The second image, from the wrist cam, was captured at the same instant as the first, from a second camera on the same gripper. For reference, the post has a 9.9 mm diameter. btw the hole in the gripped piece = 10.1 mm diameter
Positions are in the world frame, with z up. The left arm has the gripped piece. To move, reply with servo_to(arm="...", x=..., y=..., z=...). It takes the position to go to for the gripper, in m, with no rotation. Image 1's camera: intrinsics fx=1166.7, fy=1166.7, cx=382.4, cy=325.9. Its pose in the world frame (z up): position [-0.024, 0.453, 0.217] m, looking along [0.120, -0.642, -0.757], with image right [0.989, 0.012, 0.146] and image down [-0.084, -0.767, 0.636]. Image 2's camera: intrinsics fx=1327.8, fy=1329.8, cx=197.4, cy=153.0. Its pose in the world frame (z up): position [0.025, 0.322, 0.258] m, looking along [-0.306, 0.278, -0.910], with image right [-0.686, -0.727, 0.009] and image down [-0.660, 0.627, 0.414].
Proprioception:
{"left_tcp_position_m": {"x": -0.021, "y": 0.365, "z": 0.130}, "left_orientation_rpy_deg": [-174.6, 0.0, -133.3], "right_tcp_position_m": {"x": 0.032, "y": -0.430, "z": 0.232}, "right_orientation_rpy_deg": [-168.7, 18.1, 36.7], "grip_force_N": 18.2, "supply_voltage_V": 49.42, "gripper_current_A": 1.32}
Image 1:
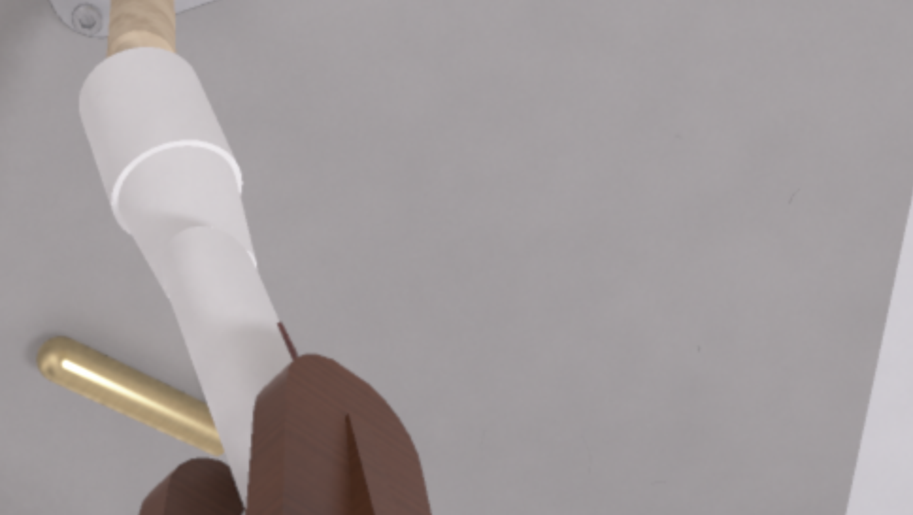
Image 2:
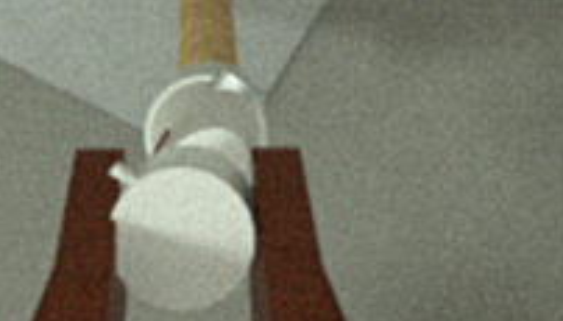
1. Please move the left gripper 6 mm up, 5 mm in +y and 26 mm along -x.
servo_to(arm="left", x=-0.047, y=0.370, z=0.136)
